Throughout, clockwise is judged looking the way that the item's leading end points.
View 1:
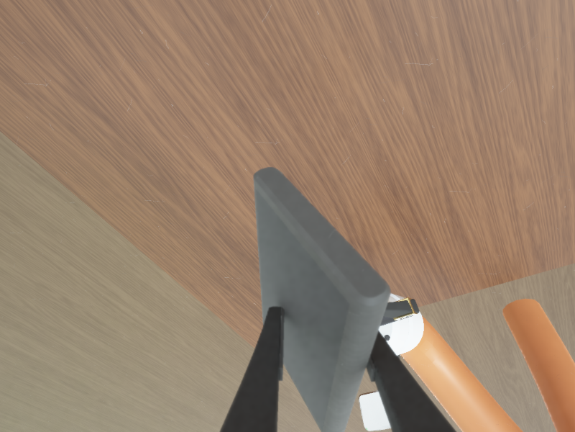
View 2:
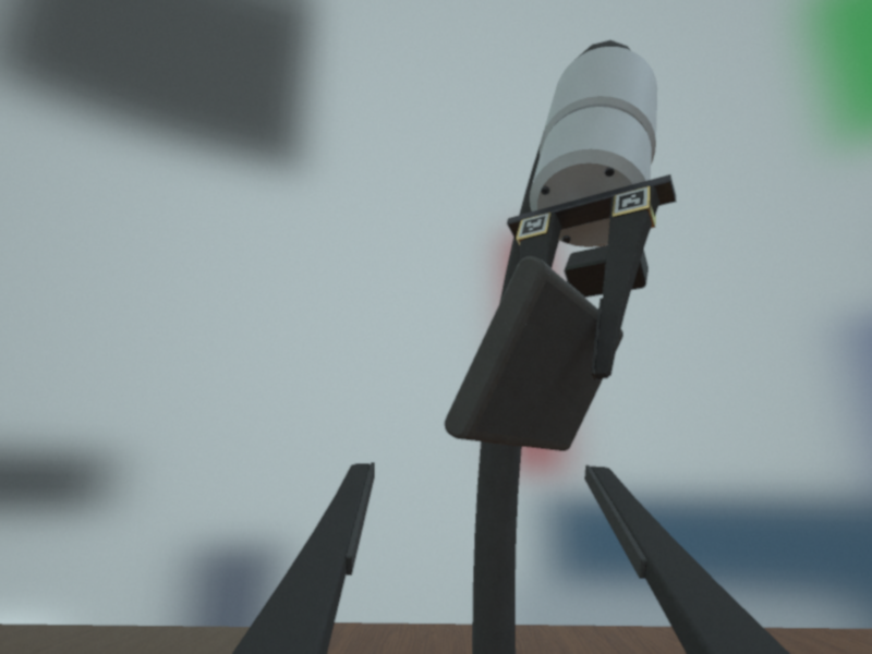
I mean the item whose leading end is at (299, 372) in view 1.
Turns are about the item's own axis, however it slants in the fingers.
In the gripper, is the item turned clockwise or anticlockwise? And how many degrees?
29.7° anticlockwise
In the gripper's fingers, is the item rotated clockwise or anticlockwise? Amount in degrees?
29.7° anticlockwise
